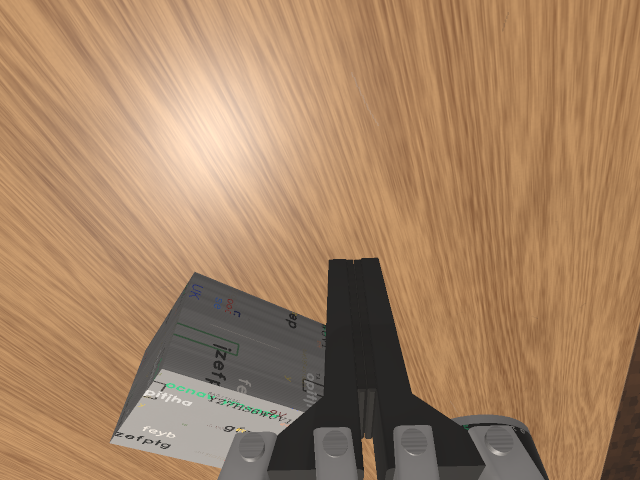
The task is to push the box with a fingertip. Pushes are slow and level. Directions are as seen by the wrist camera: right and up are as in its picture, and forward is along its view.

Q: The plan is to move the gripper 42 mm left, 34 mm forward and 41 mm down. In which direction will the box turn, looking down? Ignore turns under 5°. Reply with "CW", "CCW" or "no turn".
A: CCW
